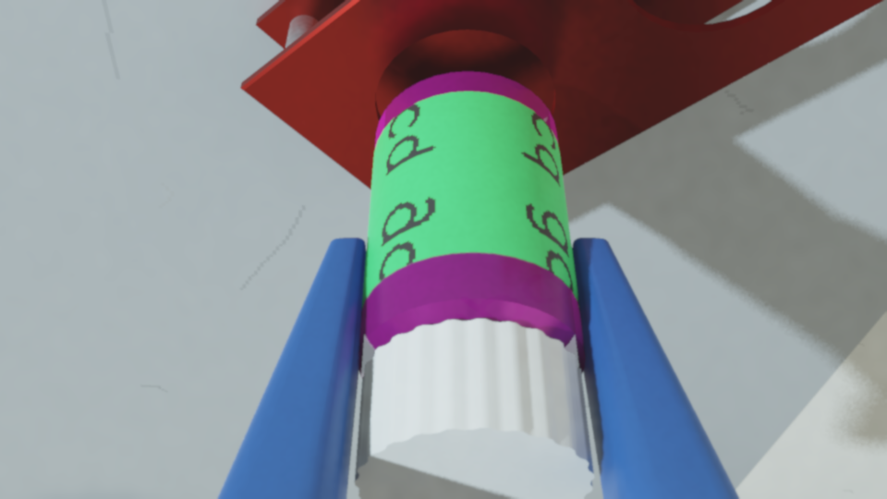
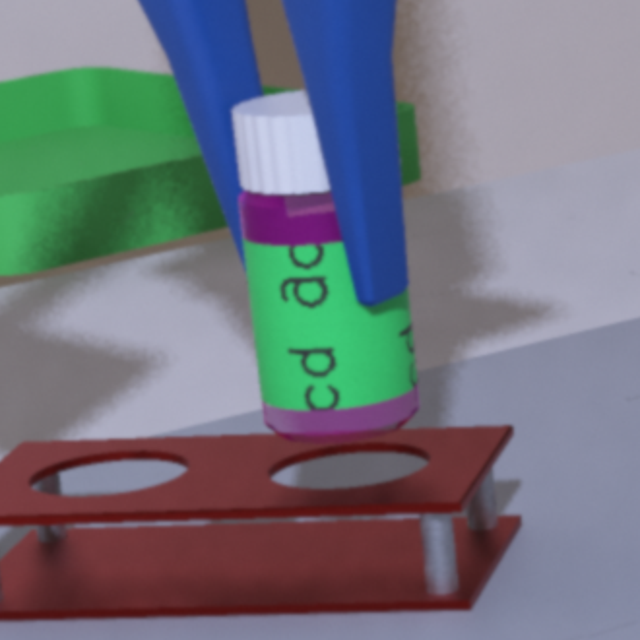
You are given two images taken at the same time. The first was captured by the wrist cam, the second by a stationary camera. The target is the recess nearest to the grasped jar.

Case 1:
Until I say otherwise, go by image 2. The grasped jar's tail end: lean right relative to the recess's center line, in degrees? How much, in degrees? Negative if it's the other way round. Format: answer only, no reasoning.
0

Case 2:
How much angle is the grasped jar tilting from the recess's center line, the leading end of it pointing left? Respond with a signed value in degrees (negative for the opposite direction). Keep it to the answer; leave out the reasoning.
0

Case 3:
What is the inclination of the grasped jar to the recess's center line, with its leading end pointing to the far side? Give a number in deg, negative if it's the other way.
0

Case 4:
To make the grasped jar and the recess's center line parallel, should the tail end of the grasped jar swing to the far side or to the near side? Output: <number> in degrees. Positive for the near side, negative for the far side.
0

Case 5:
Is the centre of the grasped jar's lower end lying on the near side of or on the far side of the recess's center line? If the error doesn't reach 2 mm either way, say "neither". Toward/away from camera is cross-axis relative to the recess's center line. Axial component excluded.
neither
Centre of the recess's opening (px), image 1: [465, 105]
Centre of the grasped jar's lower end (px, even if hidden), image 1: [465, 135]
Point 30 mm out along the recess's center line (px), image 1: [469, 264]
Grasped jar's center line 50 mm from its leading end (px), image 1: [473, 463]
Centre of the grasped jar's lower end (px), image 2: [343, 425]
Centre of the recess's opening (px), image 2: [349, 465]
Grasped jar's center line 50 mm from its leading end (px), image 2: [309, 117]
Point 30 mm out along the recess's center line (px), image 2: [330, 283]
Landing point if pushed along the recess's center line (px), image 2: [347, 465]
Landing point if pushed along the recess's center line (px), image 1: [465, 103]
